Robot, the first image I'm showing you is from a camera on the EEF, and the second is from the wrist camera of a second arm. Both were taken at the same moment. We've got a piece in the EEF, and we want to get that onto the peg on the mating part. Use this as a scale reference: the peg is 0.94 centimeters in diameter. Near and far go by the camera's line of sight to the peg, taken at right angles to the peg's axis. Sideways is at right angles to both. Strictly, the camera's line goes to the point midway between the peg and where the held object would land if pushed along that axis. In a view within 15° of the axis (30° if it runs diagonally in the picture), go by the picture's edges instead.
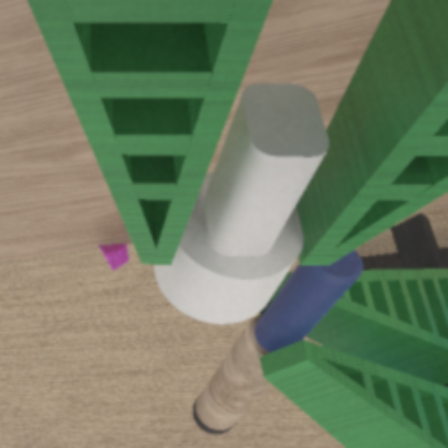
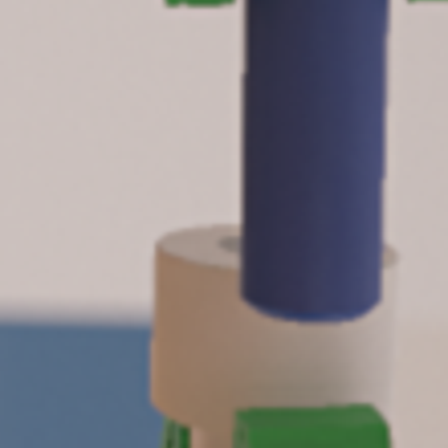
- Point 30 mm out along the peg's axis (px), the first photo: (438, 130)
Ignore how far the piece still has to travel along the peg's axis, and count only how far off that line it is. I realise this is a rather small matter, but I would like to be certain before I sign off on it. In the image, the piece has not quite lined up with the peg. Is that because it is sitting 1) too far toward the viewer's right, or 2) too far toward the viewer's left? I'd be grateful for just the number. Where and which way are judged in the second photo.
2
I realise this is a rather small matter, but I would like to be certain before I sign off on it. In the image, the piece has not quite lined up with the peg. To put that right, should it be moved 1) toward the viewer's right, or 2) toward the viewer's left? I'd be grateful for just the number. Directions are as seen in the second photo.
1
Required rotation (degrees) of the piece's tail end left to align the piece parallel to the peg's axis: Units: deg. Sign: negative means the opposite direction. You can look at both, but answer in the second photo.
-1
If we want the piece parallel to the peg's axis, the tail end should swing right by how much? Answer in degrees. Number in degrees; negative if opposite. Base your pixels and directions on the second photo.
1
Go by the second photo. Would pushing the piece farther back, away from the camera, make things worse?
Yes
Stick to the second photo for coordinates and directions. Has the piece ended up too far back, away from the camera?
Yes
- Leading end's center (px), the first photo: (213, 272)
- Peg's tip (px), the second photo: (309, 309)
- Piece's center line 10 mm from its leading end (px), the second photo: (270, 361)
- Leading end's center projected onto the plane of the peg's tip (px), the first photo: (213, 273)
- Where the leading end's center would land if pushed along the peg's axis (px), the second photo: (275, 241)
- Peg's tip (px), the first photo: (337, 258)
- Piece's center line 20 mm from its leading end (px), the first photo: (249, 194)
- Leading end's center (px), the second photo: (275, 245)
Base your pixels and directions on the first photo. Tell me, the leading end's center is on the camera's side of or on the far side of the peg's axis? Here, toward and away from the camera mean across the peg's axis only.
Camera's side
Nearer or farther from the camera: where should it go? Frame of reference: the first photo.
farther
